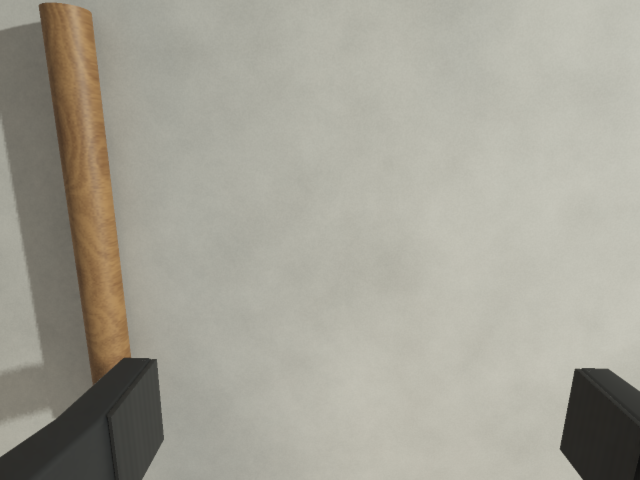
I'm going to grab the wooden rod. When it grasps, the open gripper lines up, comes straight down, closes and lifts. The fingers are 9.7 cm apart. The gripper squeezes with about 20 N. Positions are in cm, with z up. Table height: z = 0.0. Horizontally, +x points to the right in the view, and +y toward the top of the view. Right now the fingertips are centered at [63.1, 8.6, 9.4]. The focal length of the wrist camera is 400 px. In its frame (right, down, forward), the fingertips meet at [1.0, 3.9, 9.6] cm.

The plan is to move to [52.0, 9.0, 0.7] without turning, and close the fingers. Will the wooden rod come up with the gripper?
Yes.

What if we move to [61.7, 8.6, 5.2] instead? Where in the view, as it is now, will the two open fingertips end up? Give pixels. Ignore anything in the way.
[166, 323] and [450, 329]

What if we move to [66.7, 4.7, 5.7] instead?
[314, 432] and [591, 439]

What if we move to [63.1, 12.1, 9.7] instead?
[140, 265] and [598, 274]

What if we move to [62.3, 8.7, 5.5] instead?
[183, 322] and [474, 328]
